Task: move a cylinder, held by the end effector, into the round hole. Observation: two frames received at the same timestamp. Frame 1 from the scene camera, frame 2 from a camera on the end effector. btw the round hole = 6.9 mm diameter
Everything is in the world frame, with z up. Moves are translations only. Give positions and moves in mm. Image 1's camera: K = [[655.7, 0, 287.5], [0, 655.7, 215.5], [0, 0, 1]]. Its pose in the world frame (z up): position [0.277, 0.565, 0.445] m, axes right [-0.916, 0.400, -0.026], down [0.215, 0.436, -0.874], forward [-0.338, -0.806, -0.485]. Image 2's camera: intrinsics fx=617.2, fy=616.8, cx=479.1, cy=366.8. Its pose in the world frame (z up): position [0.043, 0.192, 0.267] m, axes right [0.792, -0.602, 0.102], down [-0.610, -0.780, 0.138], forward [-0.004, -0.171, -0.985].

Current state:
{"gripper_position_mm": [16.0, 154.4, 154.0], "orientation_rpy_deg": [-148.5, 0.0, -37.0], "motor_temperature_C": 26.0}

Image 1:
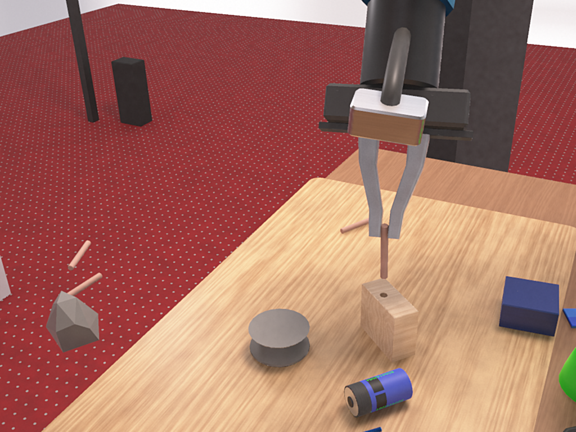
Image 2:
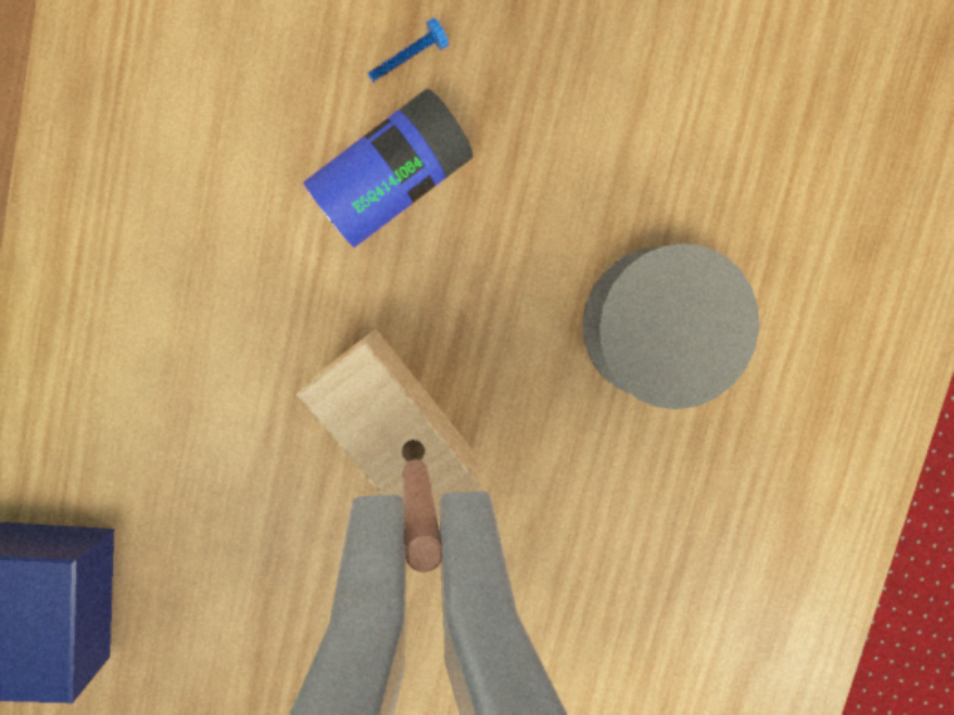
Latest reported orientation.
[-148.5, 0.0, -37.0]
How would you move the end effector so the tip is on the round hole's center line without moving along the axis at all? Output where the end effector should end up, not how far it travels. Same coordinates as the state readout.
[15.5, 154.8, 154.0]
